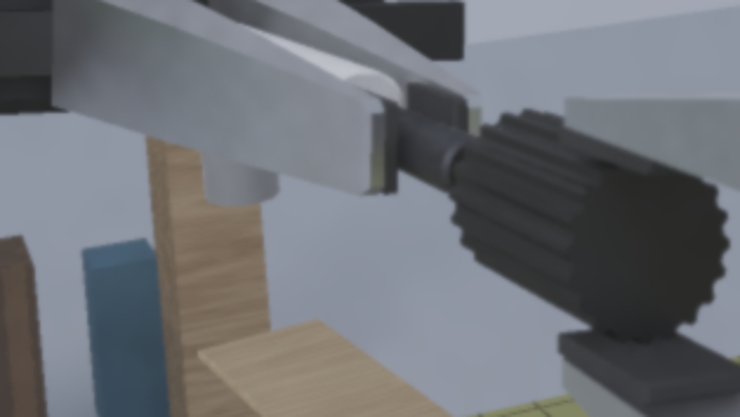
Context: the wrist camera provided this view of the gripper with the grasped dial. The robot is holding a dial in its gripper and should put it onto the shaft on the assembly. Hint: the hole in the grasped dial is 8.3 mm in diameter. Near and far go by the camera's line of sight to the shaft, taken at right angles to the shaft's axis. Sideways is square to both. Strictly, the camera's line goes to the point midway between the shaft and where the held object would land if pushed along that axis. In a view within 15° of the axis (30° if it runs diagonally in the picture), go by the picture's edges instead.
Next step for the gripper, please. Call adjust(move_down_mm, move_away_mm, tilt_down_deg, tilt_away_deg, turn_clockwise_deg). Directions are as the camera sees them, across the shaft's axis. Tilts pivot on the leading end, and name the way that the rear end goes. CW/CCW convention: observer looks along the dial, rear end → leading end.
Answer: adjust(0.0, 0.0, 0, 0, 0)
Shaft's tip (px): (473, 170)
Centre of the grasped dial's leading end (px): (522, 191)
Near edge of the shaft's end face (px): (450, 160)
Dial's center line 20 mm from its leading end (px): (626, 237)
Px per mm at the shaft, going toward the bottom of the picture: 8.2
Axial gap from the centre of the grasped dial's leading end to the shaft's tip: 11.7 mm
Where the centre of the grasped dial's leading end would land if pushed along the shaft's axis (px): (473, 170)
